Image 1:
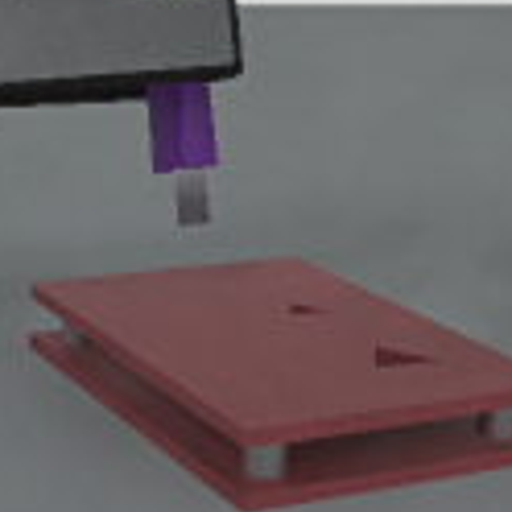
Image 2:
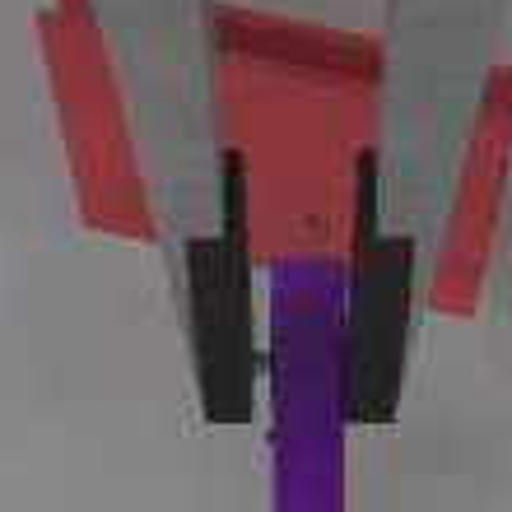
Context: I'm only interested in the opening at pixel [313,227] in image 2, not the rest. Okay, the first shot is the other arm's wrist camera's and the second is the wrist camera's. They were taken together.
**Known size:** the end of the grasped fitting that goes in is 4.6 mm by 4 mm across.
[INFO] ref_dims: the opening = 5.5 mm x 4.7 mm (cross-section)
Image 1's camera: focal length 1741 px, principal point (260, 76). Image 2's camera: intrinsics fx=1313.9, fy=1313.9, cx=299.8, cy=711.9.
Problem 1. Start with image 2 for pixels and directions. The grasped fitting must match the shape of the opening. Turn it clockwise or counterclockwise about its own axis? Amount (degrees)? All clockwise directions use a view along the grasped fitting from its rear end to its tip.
Unclear from this view: probably between 12° clockwise and 25° counterclockwise. A closer look or another angle would help.

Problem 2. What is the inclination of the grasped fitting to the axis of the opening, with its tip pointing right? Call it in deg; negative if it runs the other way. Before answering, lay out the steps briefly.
Tip at (307, 227)
30 mm back along its center line: (308, 413)
If it were straight, that would be at (248, 406)
The difference has a component of 59.2 px right
At about 7.43 px/mm, that's 59.2 / 7.43 = 8.0 mm
Its rear end leans asin(8.0 / 30) = 15° that way, so its tip points left
Final answer: -15

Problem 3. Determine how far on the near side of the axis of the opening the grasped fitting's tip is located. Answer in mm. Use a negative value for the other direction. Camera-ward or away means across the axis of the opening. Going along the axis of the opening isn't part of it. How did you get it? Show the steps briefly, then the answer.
Image 2: tip at (307, 227), opening at (313, 227)
Image 1: tip at (190, 225), opening at (303, 309)
Let g be the gap along the axis, d the offset away from image 2's camera, and s the offset to the right in image 2
s ≈ -0.8 mm
In image 2 it looks 0.3 mm out along the axis: 0.8 g + 0.6 d = 0.3
In image 1 it looks -15.4 mm across the axis (right is positive): 0.95 d - 0.31 s = -15.4
Solving: g = 12.7 mm, d = -16.5 mm
Final answer: 16.5
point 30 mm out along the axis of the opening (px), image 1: (310, 94)
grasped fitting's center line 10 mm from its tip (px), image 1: (183, 151)
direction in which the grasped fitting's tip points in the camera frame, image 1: [0.10, 0.99, -0.10]
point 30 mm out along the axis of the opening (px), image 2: (260, 388)
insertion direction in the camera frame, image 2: [0.27, -0.92, 0.30]
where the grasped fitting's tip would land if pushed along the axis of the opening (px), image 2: (331, 156)
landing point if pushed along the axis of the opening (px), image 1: (188, 317)
